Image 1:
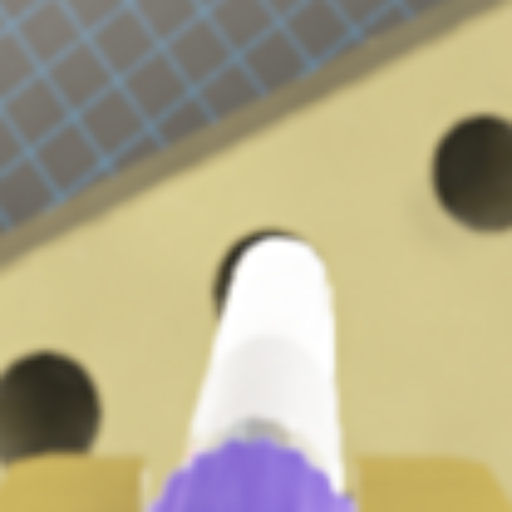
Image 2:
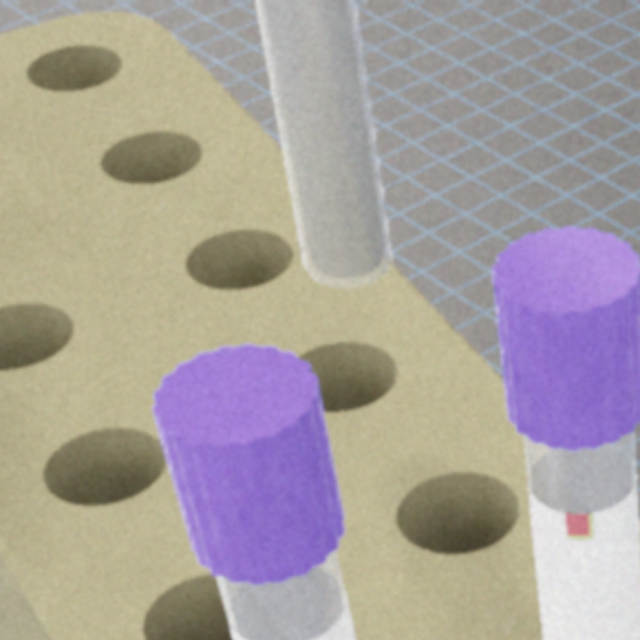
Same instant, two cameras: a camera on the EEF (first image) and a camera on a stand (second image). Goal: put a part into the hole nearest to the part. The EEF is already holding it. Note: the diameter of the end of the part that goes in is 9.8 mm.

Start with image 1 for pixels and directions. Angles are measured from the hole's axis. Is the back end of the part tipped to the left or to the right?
left
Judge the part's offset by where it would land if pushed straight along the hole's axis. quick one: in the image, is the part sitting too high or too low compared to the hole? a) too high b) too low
a
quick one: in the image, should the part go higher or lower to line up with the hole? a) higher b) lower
b
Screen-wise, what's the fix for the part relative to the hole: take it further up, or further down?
Take it further down on the screen.
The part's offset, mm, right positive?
1 mm
